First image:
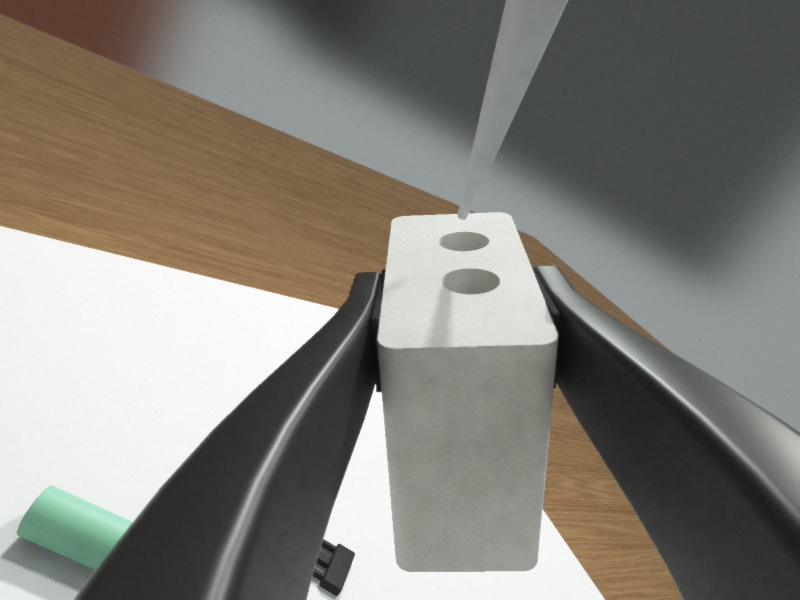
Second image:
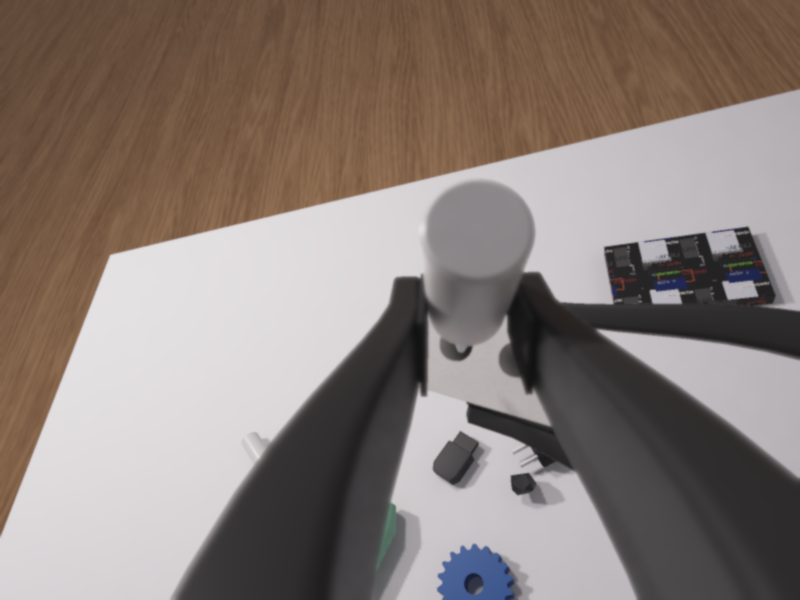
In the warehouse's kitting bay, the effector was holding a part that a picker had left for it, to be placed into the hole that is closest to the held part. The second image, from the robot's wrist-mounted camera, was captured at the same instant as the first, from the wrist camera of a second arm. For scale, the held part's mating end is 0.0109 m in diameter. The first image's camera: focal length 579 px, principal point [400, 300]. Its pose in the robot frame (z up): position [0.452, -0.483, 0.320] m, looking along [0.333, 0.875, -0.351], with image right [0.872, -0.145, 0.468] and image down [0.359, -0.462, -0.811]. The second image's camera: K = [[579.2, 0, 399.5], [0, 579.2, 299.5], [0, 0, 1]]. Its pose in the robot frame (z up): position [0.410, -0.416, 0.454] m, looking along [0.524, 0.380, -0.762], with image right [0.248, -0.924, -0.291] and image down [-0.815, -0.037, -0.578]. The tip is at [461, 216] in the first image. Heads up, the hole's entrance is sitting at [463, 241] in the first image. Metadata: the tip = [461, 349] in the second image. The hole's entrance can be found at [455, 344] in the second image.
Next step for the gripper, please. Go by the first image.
Tilt the part's rear end 16 degrees left and 14 degrees farther from the camera, pivoting on its tip. Shift the part 0.4 cm farther from the camera. Then guide it straight in.
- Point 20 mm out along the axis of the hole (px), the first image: [463, 156]
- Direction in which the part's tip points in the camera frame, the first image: [-0.21, 0.71, 0.67]
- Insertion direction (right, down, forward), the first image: [0.05, 0.88, 0.47]
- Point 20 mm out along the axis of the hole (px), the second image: [437, 344]
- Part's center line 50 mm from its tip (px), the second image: [466, 309]
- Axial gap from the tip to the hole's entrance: 0.8 cm
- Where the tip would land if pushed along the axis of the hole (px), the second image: [467, 349]
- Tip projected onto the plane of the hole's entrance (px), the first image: [462, 248]
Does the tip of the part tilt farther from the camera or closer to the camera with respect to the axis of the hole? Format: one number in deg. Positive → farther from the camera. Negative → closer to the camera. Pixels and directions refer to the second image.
+18
